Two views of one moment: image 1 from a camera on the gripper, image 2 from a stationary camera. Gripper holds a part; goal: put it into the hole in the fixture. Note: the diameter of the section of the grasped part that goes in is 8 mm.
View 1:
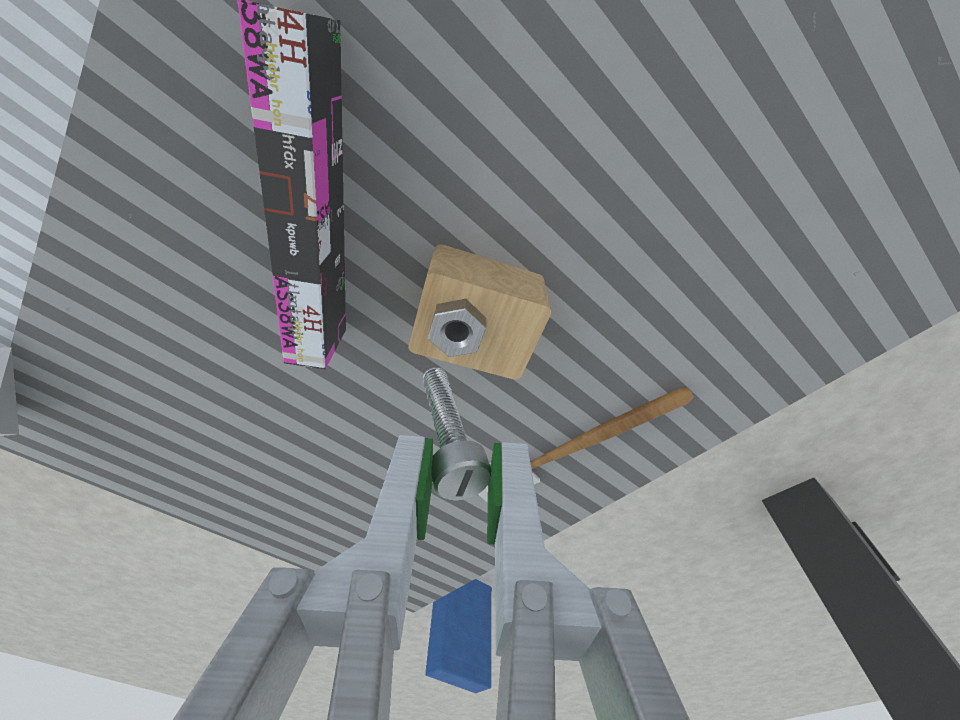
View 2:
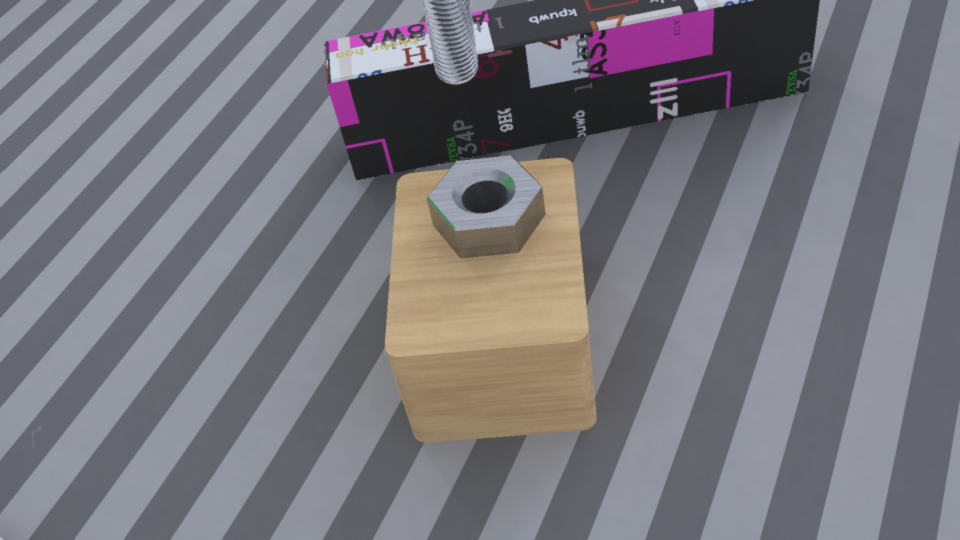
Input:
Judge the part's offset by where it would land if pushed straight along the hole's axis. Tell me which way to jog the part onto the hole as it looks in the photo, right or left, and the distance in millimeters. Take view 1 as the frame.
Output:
Right, 5.4 millimeters

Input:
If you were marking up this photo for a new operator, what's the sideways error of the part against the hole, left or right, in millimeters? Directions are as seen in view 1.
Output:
Left, 5.4 mm

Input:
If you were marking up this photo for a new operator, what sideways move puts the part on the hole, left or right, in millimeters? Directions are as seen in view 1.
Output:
Right, 5.4 mm

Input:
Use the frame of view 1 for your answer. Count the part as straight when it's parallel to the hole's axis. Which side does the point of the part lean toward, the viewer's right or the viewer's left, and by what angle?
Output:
The viewer's left, 16°
